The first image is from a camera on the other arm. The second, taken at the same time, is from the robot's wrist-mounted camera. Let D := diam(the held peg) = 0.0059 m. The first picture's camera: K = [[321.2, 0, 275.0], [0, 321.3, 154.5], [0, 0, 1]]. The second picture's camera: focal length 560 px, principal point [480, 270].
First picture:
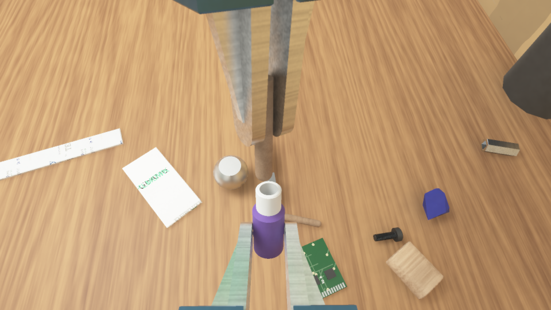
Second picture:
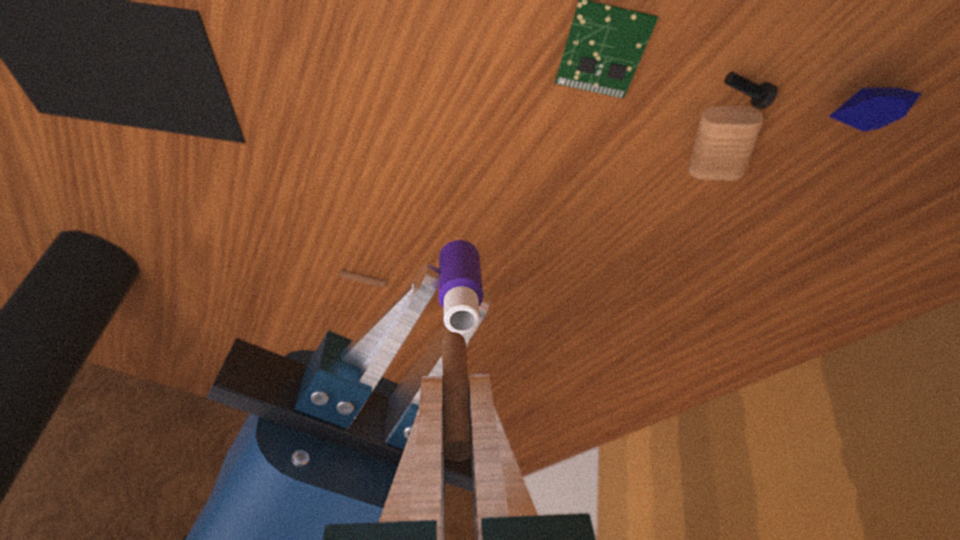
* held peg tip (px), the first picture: [263, 179]
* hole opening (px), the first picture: [268, 188]
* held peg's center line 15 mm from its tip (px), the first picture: [263, 142]
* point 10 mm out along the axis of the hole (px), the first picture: [268, 166]
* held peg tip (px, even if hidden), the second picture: [453, 336]
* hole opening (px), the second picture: [462, 320]
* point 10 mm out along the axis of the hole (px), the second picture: [463, 345]
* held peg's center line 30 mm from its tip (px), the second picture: [457, 427]
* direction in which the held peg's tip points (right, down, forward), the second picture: [-0.06, -0.52, 0.85]
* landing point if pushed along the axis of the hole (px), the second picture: [453, 322]
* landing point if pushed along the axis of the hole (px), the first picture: [264, 192]

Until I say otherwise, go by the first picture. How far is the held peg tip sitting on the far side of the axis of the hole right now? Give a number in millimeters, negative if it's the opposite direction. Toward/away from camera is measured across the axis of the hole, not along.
-1.6

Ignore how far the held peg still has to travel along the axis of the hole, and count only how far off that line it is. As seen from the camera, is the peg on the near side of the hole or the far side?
near

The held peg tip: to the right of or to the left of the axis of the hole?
left

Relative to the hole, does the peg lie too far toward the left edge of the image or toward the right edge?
It lies too far toward the left edge.

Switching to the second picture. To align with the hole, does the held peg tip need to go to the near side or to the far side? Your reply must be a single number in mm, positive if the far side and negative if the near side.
-0.5
